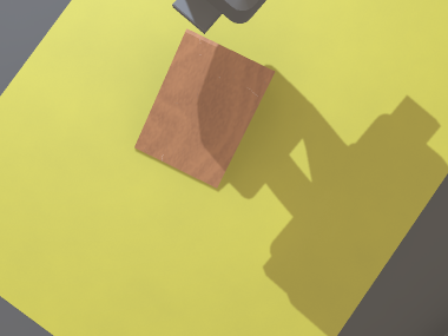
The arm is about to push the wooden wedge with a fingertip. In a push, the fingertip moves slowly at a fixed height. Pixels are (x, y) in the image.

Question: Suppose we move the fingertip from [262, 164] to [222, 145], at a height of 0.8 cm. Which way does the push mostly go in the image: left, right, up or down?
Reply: left

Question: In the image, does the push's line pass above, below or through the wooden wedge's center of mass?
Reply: Below it

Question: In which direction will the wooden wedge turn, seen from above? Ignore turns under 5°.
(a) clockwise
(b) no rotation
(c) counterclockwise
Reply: a
